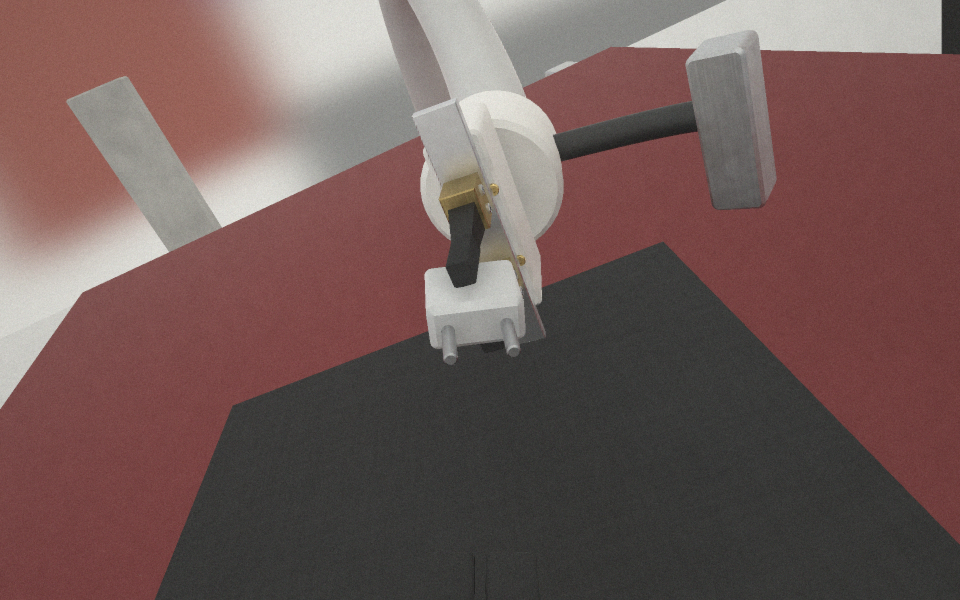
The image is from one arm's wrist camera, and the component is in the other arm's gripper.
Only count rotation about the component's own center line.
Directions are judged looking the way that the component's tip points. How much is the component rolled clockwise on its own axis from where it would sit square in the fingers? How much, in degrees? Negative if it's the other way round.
-15
